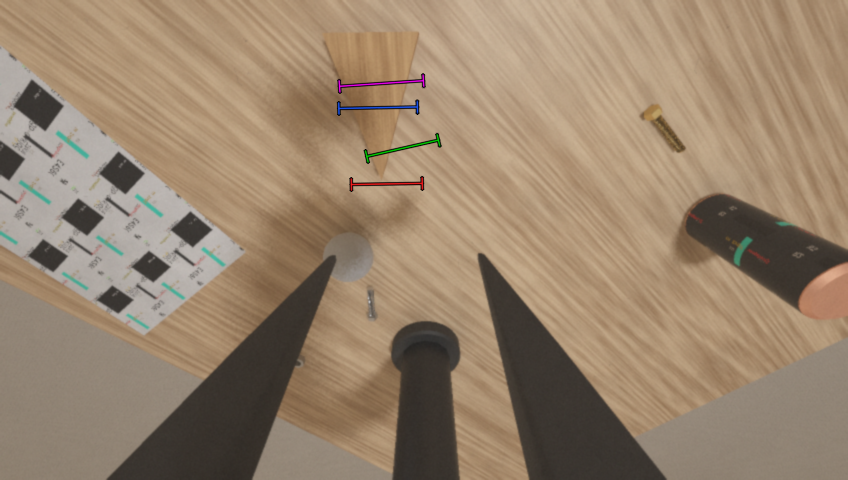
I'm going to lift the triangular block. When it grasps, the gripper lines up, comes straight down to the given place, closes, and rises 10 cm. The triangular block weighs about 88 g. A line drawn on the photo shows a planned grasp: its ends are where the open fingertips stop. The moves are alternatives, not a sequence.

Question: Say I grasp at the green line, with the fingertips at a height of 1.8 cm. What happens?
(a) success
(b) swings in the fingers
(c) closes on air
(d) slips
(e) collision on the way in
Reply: a

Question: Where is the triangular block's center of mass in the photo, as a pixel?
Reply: (377, 86)

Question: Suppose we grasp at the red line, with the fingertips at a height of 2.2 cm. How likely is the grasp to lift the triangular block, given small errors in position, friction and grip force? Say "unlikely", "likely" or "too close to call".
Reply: unlikely
